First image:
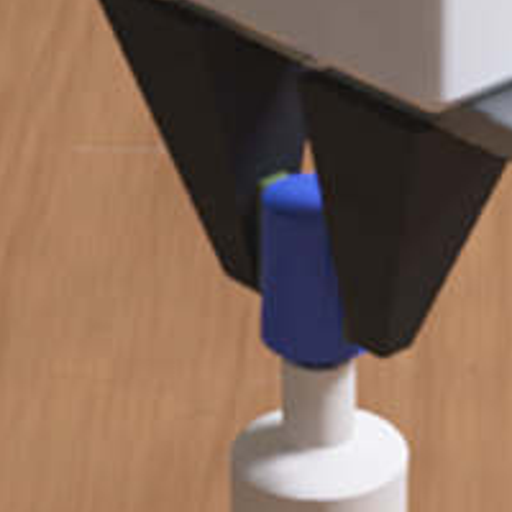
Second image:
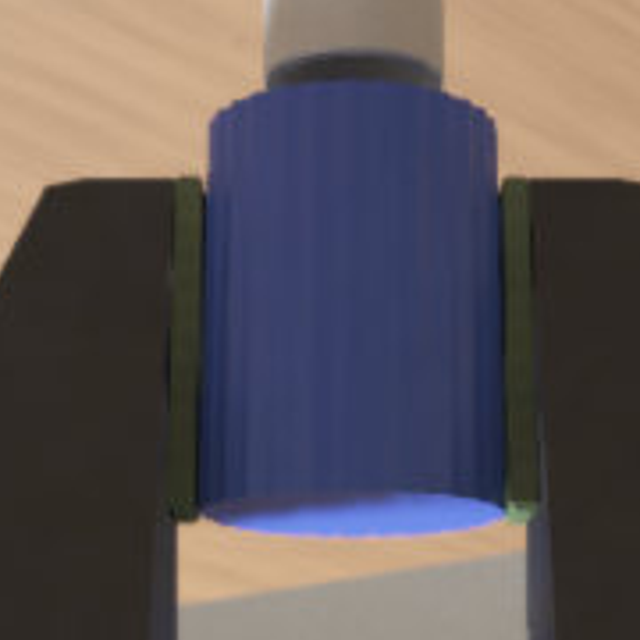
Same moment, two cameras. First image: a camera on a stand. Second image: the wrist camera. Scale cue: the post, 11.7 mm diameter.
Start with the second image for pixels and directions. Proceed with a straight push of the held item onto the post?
Yes. It's lined up and straight, so guide it straight on.
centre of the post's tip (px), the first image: (317, 352)
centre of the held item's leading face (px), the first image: (317, 335)
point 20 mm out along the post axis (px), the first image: (316, 242)
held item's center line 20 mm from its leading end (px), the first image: (320, 223)
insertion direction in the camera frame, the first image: [-0.01, 0.90, 0.44]
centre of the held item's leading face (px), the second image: (352, 131)
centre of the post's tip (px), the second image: (353, 86)
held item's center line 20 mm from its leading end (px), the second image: (352, 442)
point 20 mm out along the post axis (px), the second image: (353, 390)
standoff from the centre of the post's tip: 3.1 mm
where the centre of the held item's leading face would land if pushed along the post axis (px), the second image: (352, 86)
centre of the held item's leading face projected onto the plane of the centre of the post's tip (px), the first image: (317, 352)
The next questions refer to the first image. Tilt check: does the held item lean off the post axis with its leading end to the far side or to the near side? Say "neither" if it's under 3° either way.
neither
